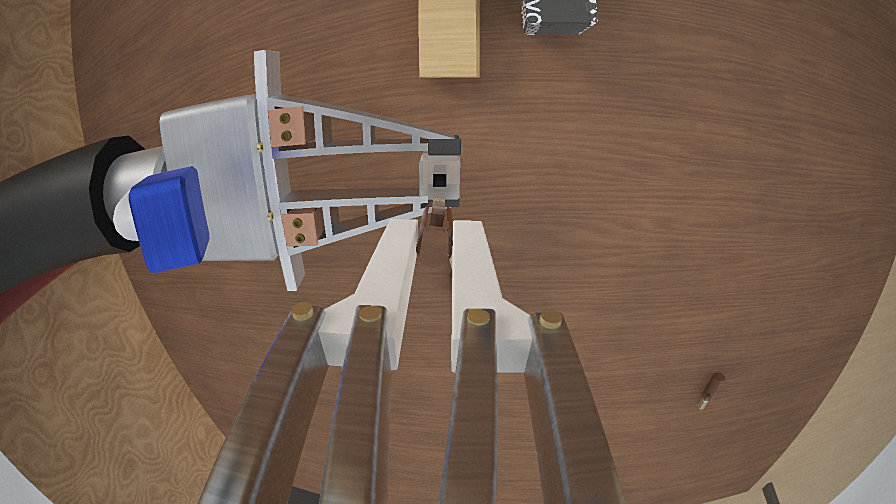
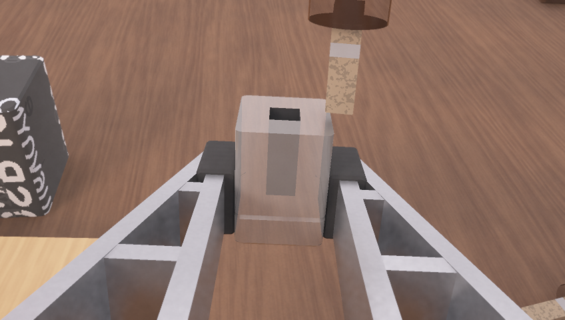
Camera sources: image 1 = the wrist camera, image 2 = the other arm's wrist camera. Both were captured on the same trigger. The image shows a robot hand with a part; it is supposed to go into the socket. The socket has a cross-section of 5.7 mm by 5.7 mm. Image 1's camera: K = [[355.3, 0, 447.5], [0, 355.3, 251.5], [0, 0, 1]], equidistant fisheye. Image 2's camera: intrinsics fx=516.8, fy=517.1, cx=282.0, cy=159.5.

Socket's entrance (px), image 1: (439, 180)
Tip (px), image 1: (438, 203)
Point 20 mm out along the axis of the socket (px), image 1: (438, 195)
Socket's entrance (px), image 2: (284, 114)
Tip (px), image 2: (339, 108)
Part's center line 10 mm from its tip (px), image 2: (344, 55)
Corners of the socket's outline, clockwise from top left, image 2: (269, 107), (299, 108), (300, 121), (269, 119)
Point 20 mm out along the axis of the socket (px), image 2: (291, 3)
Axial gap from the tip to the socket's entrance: 1.7 mm
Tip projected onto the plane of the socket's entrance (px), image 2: (338, 117)
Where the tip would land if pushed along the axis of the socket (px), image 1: (438, 202)
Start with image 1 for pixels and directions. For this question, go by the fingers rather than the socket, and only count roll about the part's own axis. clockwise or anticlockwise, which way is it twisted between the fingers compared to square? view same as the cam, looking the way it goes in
clockwise
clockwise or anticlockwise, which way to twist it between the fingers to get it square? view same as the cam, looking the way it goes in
anticlockwise
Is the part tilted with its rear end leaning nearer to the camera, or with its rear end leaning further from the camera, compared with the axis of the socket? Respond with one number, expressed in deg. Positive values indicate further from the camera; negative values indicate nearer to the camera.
-1
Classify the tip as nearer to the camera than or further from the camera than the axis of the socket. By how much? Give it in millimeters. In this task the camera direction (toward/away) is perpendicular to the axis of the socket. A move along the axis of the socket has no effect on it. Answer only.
Further, 10.0 mm
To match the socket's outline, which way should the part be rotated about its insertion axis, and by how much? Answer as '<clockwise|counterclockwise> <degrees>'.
counterclockwise 8
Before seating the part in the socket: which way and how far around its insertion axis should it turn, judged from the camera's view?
counterclockwise 8°
